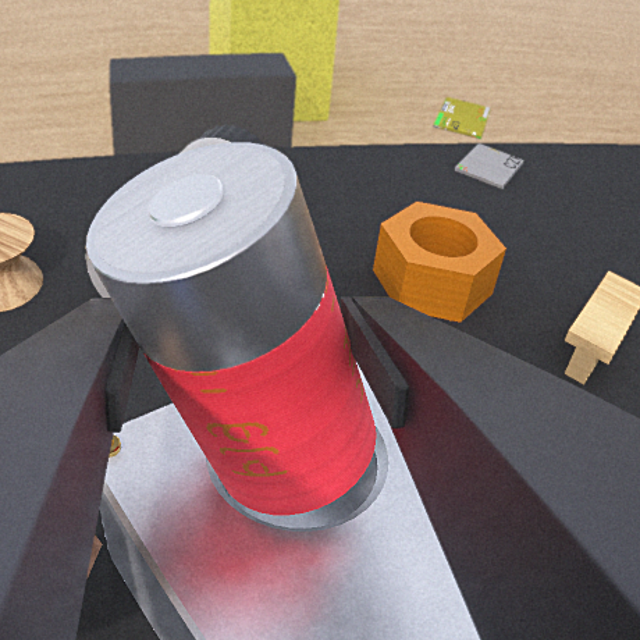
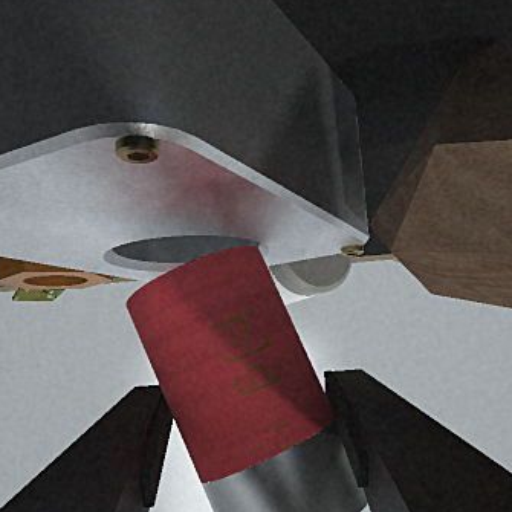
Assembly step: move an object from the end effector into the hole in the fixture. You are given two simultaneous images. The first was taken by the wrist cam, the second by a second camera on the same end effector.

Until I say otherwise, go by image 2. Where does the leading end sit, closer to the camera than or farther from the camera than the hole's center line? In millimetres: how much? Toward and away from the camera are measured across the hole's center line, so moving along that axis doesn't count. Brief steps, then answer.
Image 2: leading end at (193, 277), hole at (188, 255)
Image 1: leading end at (295, 445), hole at (297, 453)
Let g be the gap along the axis, d the offset away from image 2's camera, and s the offset to the right in image 2
s ≈ 1.0 mm
In image 2 it looks 4.9 mm out along the axis: 0.98 g + 0.22 d = 4.9
In image 1 it looks 1.6 mm out along the axis: 0.62 g + 0.78 d - 0.1 s = 1.6
Solving: g = 5.5 mm, d = -2.2 mm
Final answer: closer, 2.2 mm
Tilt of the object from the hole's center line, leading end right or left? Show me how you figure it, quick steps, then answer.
Leading end at (193, 277)
50 mm back along its center line: (283, 479)
If it were straight, that would be at (206, 500)
The difference has a component of 77.2 px right
At about 4.54 px/mm, that's 77.2 / 4.54 = 17.0 mm
Its back end leans asin(17.0 / 50) = 20° that way, so its leading end points left
Final answer: left
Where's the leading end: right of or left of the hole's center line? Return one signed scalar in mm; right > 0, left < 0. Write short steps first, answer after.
Leading end at (193, 277), hole at (188, 255)
Gap along the axis ≈ 5.5 mm
Pushed straight in, it lands at (192, 253)
Its miss has a component of 4.3 px right
Scale that way ≈ 4.32 px/mm
Offset = 4.3 / 4.32 = 1.0 mm
Final answer: 1.0
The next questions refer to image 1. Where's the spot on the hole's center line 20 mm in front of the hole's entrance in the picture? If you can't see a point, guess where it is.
(307, 389)
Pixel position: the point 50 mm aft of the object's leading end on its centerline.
(212, 259)
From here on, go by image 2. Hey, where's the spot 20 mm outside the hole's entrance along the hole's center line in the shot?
(192, 340)
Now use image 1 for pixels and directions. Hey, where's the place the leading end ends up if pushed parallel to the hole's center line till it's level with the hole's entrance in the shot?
(293, 461)
